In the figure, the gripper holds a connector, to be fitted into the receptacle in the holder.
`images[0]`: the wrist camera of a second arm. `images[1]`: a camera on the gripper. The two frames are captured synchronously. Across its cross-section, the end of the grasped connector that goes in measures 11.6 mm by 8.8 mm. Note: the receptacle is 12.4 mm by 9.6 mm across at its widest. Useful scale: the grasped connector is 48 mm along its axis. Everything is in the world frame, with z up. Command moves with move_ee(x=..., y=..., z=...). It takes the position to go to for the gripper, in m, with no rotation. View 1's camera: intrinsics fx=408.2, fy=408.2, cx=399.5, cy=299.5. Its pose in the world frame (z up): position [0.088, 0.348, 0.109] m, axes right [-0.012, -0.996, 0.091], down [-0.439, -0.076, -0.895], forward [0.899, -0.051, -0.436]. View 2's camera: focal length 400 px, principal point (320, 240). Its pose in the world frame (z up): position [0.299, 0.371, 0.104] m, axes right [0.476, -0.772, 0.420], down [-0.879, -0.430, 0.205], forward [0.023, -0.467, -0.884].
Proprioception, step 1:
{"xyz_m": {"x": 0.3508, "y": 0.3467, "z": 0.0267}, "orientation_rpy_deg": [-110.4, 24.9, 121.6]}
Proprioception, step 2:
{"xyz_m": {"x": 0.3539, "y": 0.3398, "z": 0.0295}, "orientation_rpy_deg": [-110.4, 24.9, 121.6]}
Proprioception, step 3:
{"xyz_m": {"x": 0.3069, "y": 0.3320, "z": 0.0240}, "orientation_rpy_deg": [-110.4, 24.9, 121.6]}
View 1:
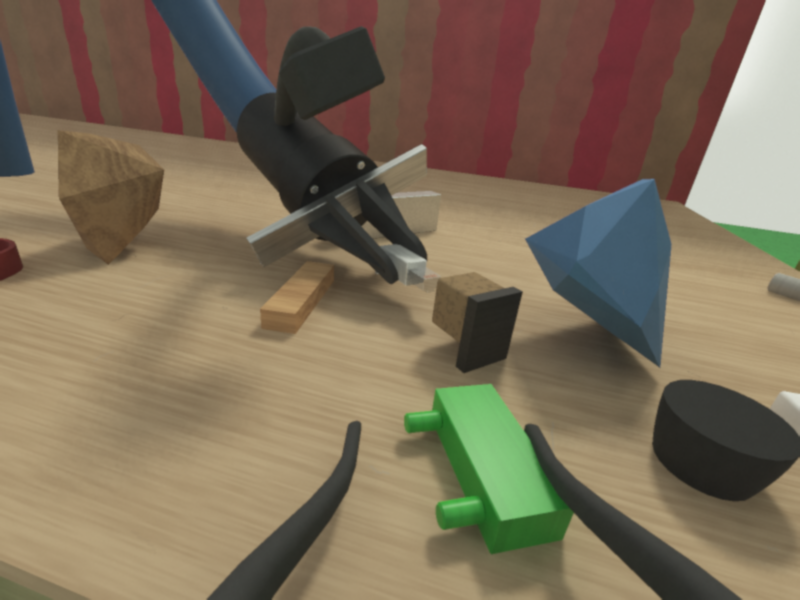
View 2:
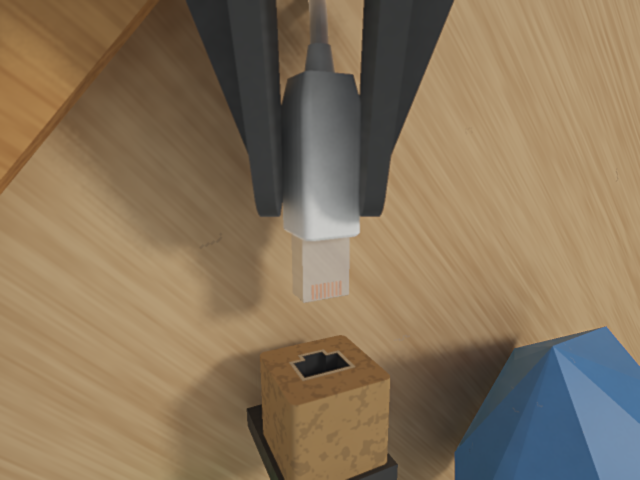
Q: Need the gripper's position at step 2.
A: {"x": 0.3539, "y": 0.3398, "z": 0.0295}
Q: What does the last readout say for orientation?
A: [-110.4, 24.9, 121.6]
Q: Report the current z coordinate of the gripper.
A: 0.0240 m
